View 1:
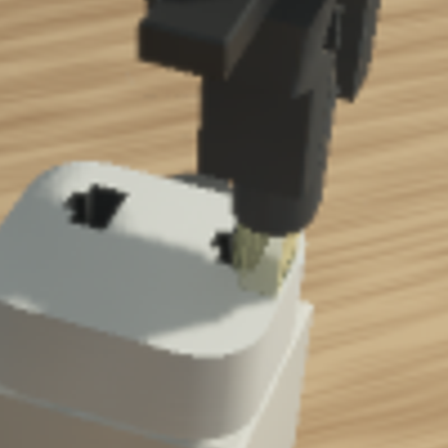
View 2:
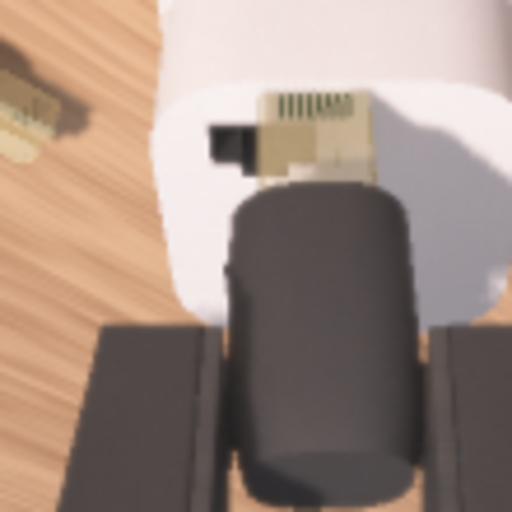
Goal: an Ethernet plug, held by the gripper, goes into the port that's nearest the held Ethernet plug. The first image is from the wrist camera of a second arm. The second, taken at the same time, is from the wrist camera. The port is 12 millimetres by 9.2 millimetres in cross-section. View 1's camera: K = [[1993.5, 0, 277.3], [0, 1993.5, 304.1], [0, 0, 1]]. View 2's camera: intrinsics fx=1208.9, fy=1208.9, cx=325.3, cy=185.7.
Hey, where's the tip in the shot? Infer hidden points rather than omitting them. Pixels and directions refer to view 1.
[267, 273]
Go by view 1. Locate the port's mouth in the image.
[244, 246]
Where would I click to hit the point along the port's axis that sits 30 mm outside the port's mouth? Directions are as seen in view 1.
[260, 101]
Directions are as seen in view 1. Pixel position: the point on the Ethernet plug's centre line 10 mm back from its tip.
[273, 227]
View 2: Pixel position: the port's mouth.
[263, 144]
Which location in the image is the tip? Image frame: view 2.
[314, 111]
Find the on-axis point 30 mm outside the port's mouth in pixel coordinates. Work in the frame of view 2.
[252, 382]
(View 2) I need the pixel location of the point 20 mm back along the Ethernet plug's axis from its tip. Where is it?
[320, 262]
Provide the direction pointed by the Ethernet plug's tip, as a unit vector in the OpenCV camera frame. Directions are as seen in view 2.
[-0.03, -0.77, 0.63]
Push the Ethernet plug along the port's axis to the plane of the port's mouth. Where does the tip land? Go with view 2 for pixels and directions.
[314, 108]
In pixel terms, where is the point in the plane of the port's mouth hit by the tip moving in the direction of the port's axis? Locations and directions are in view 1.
[267, 275]
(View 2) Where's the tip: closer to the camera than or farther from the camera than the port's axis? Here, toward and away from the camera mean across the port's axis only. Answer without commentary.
Closer
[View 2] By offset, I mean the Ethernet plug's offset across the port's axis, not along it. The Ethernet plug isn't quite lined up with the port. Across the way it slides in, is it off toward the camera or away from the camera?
toward
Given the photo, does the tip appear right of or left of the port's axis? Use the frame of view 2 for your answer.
Right
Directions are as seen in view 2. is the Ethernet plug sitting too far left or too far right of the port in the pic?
too far right
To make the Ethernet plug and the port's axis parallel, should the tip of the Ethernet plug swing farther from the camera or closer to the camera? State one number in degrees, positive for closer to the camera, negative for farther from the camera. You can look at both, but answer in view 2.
1
